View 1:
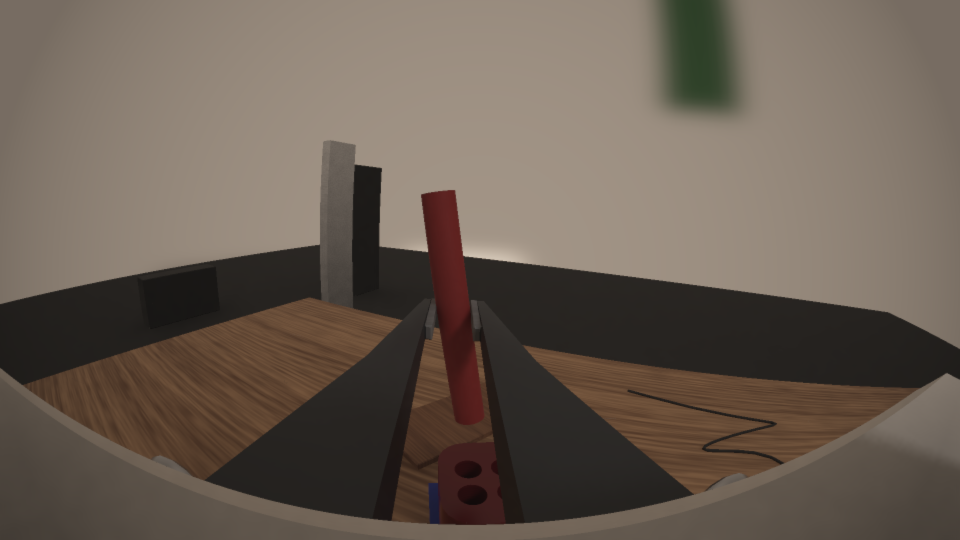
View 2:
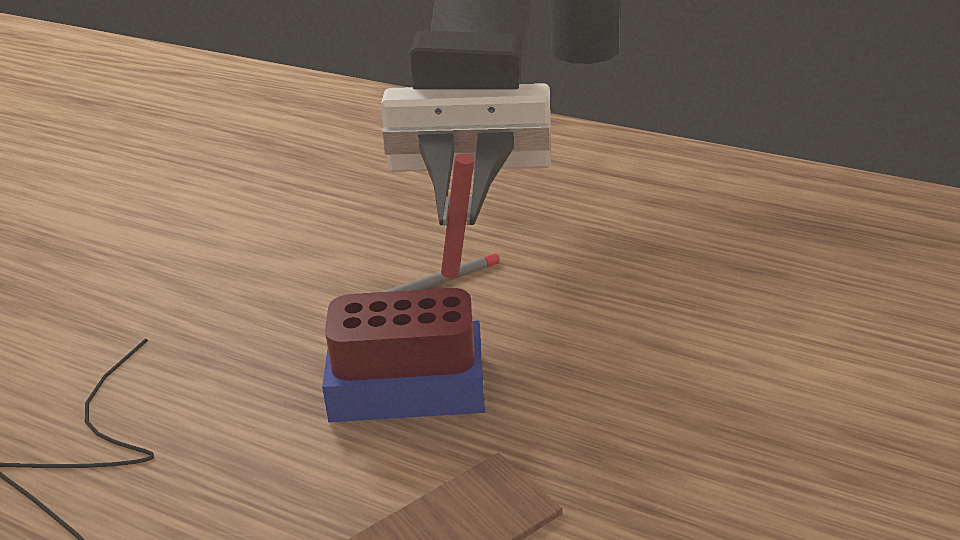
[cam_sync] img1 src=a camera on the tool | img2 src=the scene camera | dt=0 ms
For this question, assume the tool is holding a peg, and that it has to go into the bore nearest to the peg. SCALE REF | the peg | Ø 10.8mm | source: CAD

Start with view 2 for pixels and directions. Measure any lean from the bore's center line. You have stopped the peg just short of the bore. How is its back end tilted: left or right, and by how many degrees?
Right, 10°
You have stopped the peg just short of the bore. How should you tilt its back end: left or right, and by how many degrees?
Left, 10°
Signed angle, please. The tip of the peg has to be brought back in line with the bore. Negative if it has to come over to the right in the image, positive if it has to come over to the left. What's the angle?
-10°
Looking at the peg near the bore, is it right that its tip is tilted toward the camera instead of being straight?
No
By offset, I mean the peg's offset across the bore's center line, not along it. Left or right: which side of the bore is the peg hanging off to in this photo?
right
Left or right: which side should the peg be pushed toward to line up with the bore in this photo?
left
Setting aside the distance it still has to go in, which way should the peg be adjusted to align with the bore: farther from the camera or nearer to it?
Nearer
